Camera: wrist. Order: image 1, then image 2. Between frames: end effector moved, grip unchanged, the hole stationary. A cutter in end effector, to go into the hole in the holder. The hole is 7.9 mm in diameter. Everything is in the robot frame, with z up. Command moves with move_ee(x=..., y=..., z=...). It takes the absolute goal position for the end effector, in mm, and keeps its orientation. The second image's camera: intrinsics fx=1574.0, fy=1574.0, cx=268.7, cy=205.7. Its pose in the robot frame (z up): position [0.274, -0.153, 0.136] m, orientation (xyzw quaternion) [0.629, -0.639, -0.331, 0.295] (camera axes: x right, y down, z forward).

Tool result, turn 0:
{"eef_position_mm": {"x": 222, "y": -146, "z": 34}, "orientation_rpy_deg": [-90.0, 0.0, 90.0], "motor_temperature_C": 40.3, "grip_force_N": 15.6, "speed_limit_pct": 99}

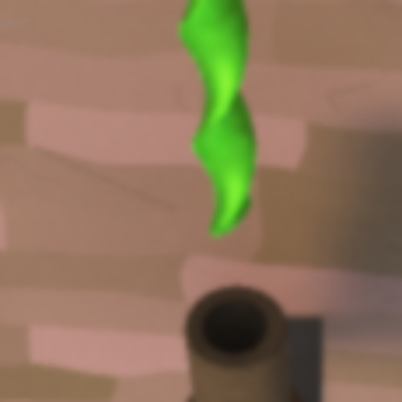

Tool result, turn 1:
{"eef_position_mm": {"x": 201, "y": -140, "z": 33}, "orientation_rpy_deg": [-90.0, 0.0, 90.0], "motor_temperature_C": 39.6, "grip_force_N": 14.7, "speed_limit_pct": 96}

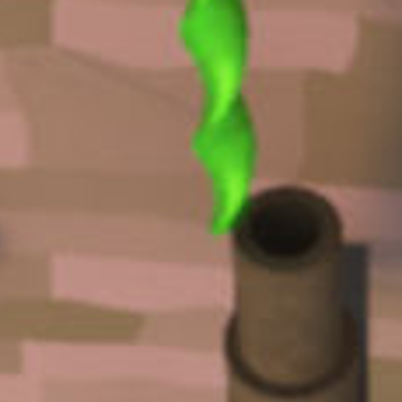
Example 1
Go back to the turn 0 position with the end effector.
move_ee(x=222, y=-146, z=34)
